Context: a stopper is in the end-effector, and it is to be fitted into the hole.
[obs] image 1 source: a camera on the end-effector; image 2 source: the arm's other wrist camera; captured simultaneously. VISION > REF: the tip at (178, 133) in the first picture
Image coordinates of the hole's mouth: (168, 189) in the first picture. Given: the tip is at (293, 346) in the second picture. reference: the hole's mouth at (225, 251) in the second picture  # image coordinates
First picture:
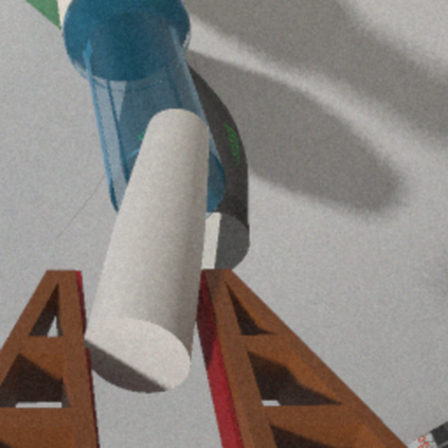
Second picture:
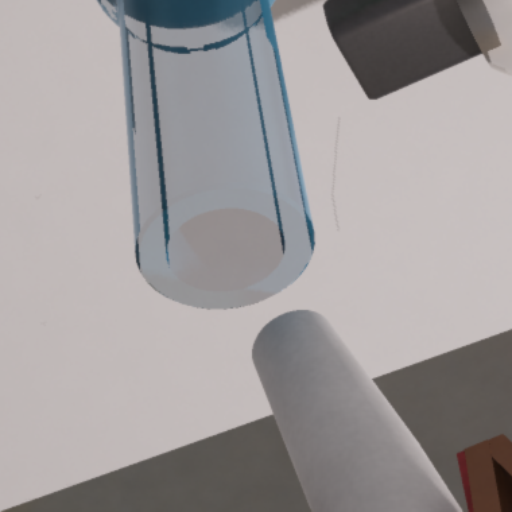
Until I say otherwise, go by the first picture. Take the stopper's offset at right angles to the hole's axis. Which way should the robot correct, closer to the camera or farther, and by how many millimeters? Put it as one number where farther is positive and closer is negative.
+12.3 mm

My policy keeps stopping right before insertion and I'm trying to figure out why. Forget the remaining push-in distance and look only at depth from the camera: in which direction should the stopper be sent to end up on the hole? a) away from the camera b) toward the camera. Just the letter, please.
a

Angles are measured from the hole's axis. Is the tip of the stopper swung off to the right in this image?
Yes.

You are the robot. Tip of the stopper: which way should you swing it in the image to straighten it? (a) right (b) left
b
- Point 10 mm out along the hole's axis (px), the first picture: (179, 231)
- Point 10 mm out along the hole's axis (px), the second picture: (235, 326)
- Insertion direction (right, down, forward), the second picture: [-0.08, -0.66, 0.75]
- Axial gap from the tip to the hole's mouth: 3.7 mm
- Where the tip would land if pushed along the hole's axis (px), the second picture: (288, 319)
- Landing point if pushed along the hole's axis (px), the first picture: (174, 119)

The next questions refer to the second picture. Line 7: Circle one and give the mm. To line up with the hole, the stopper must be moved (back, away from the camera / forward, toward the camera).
Forward, toward the camera, 11.6 mm

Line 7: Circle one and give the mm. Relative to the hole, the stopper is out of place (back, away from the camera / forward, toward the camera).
Back, away from the camera, 11.6 mm
